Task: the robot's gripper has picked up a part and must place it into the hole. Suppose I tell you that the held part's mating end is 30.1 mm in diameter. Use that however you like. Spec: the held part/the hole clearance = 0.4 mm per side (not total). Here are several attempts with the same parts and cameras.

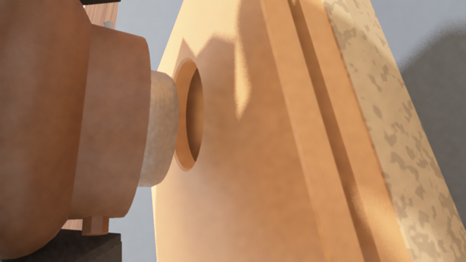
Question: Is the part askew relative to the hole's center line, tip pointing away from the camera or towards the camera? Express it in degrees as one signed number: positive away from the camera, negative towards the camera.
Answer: 2

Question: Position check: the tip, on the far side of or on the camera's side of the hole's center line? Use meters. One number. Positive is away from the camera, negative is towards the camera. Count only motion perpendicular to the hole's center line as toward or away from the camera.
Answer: -0.0028

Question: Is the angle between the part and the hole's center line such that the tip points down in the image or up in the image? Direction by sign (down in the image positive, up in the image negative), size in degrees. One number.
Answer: 6
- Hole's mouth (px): (183, 115)

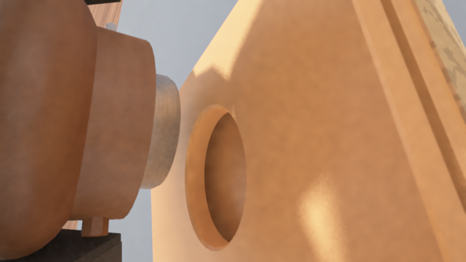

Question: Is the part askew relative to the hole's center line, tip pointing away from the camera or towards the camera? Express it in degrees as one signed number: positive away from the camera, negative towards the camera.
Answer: 2

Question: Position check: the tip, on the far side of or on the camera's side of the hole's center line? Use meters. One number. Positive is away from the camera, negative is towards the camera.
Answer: 0.0171

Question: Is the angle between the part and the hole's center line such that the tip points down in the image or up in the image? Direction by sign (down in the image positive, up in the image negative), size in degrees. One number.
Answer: 4
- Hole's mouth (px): (209, 175)

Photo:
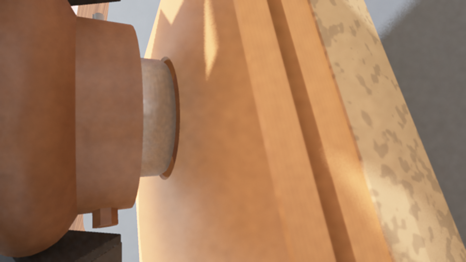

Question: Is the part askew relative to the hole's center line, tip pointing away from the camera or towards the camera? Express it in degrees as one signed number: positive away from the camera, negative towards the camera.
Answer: 0

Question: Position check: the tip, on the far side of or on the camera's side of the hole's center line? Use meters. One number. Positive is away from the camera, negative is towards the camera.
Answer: -0.0001

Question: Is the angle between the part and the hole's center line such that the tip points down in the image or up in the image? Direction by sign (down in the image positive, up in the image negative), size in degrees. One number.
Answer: 0
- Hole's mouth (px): (162, 118)

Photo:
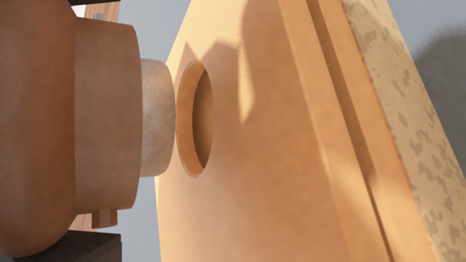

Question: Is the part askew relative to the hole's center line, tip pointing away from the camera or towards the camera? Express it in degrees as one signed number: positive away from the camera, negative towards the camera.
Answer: 0

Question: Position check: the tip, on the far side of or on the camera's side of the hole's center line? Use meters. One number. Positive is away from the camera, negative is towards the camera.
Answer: 0.0000

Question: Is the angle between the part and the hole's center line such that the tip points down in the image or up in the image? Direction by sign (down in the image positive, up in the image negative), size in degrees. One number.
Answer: 0
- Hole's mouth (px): (191, 119)

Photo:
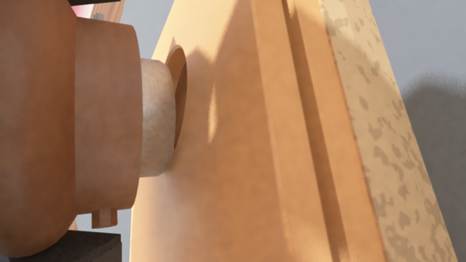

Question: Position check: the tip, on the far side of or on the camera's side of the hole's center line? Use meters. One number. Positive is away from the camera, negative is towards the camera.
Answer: -0.0024

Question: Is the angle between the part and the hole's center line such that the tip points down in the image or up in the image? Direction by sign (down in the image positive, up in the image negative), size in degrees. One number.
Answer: -6
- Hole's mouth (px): (168, 104)

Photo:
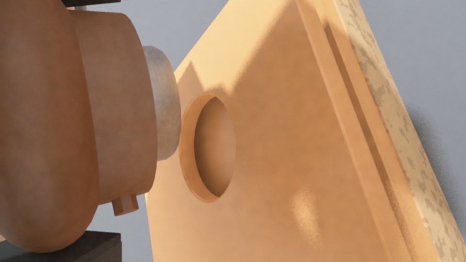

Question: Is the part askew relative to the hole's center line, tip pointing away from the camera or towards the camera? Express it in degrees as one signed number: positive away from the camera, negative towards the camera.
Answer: -5

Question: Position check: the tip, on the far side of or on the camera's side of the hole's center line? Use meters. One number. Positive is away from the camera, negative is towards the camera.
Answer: 0.0011

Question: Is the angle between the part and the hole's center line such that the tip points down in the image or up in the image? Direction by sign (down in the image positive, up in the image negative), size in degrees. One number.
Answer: -8
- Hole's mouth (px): (202, 146)

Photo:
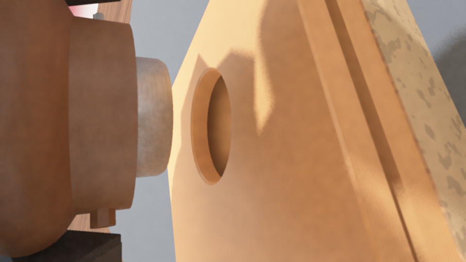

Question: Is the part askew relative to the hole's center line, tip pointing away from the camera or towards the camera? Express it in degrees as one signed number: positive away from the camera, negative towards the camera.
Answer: 0

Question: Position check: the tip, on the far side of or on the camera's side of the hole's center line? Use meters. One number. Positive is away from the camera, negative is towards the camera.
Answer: 0.0012

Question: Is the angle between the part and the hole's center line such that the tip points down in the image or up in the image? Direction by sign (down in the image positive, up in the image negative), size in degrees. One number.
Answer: 0
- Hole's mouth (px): (207, 126)

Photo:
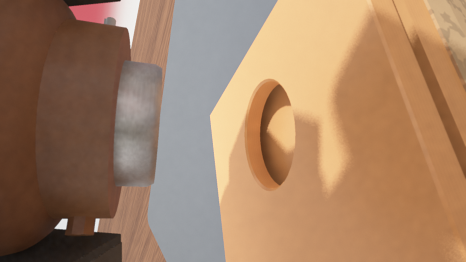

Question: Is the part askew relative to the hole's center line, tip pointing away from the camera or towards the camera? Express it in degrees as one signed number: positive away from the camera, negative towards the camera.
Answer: -4

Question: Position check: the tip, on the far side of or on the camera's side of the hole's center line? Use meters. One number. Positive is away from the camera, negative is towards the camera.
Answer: -0.0012

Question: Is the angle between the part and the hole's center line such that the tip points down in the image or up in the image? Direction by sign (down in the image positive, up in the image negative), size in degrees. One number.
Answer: 4
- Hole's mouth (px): (265, 134)
